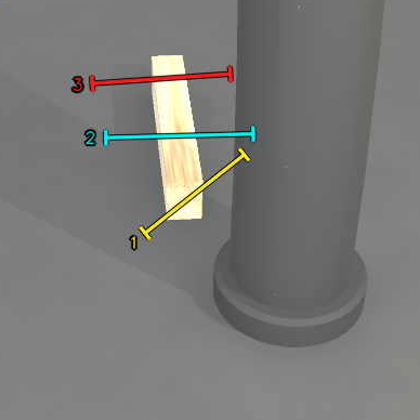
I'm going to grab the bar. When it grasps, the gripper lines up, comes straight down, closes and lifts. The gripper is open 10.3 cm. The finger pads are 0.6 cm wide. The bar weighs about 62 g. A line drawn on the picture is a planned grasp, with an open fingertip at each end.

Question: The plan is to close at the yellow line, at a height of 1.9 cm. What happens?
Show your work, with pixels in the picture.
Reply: Open fingertips: [145, 233] and [244, 154]
Way in: clear.
The fingers overlap it by 1.3 cm from their tips.
They meet a corner or a slope.
That's too steep for friction to hold.
Answer: It slips out as the fingers close.
